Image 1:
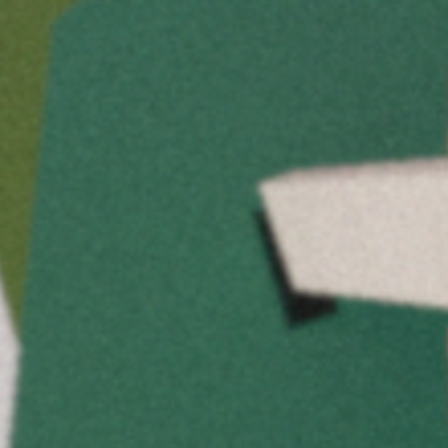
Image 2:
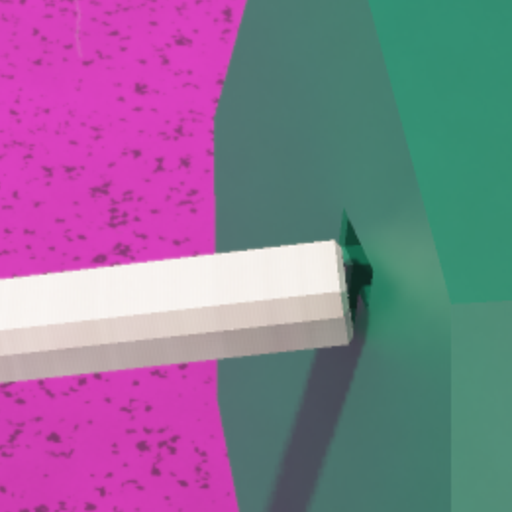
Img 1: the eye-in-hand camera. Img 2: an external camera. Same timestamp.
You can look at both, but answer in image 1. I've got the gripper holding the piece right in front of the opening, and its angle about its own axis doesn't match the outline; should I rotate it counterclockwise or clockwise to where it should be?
Rotate it 3.2° clockwise.
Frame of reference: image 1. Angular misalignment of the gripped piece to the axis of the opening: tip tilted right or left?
Left
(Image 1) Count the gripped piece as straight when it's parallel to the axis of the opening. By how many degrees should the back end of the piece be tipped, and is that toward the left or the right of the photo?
15.6°, toward the left.
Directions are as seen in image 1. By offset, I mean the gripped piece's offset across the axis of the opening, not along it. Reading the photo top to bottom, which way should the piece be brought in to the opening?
Toward the bottom
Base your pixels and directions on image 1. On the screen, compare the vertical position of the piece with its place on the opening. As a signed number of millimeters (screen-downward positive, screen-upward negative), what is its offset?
-2.6 mm
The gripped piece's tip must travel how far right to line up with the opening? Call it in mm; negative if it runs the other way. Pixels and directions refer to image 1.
0.5
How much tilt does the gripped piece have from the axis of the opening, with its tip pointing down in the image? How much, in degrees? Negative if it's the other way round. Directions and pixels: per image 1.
-7.2
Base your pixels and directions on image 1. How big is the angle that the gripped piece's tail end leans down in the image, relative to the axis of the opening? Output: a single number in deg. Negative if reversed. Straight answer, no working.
7.2
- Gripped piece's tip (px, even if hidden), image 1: [326, 218]
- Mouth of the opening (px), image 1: [332, 251]
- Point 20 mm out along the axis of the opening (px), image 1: [325, 220]
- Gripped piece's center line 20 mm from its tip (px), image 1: [393, 217]
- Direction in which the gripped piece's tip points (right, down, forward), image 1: [-0.18, -0.06, 0.98]
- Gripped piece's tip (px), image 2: [348, 300]
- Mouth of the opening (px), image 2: [352, 281]
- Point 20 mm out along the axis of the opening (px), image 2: [158, 293]
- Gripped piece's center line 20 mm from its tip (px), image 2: [150, 323]
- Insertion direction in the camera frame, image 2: [0.99, -0.05, 0.11]
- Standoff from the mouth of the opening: 1.1 mm
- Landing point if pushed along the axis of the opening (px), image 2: [359, 299]
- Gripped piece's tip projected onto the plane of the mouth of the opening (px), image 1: [326, 219]
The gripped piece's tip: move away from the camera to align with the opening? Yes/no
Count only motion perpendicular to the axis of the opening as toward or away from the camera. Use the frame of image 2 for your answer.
Yes
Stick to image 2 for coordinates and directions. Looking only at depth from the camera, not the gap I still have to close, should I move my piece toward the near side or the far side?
Toward the far side.
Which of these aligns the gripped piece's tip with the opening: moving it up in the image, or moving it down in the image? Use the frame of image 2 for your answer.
Up
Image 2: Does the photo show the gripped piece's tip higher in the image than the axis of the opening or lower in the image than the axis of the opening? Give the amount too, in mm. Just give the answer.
1.9 mm lower
